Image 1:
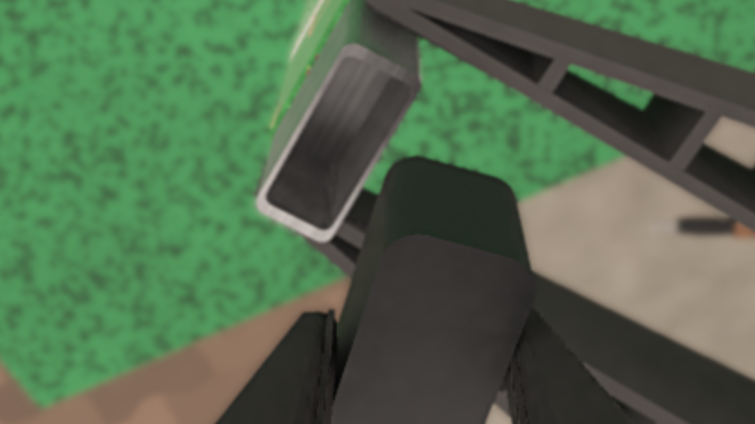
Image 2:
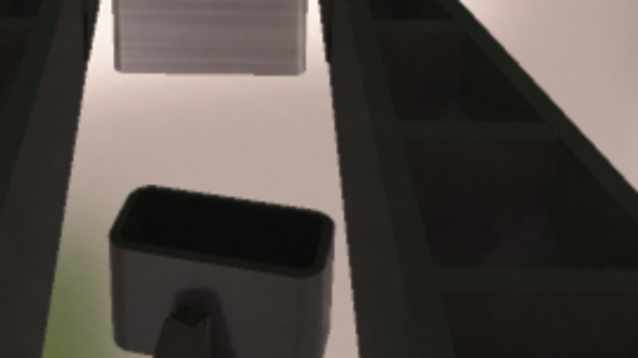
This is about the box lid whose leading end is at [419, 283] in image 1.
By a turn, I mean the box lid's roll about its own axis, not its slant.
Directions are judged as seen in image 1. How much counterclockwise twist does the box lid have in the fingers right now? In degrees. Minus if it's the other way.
-18

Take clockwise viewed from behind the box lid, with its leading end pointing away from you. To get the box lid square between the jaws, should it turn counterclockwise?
Yes
